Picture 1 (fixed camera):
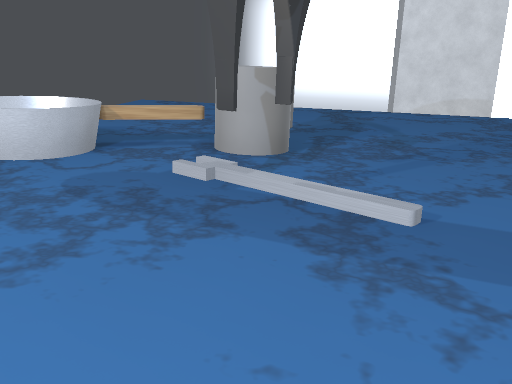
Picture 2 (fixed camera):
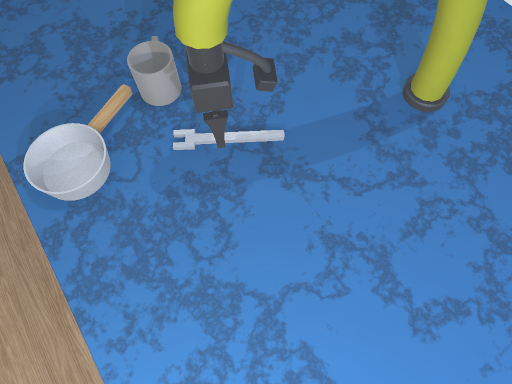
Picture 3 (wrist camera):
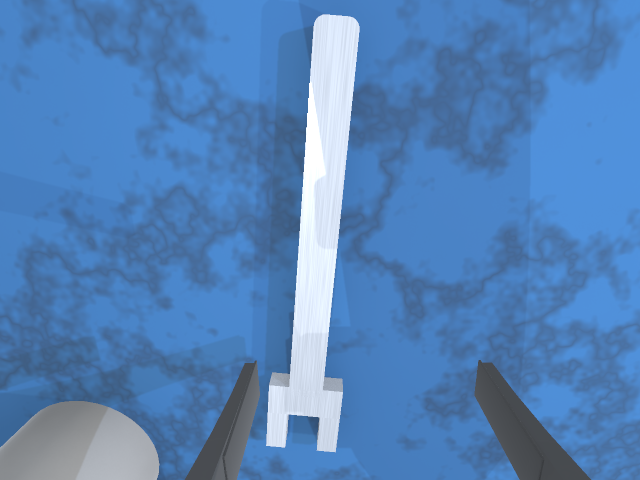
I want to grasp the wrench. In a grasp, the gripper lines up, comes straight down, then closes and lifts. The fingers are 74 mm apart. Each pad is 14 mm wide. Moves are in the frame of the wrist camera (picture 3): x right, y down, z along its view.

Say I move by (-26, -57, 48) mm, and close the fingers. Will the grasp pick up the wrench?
Yes
